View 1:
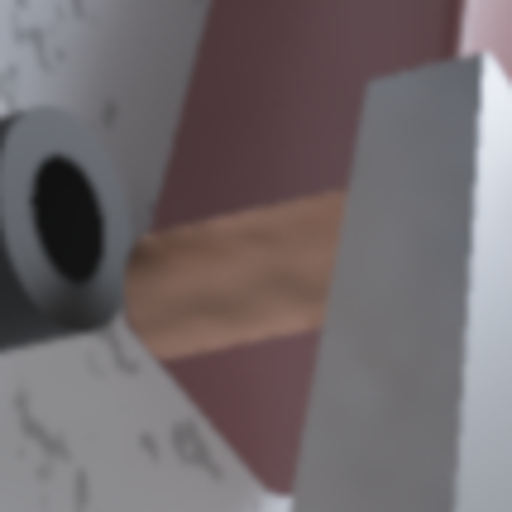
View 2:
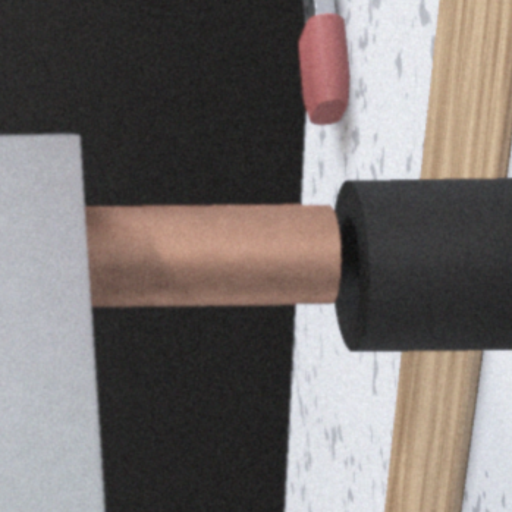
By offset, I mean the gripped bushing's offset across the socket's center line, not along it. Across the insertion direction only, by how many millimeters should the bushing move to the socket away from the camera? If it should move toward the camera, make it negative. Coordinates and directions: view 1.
-3 mm

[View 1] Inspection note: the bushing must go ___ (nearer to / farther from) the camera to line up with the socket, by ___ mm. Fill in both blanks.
Nearer to, 3 mm

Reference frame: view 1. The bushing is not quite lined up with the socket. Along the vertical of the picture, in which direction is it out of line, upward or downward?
Downward
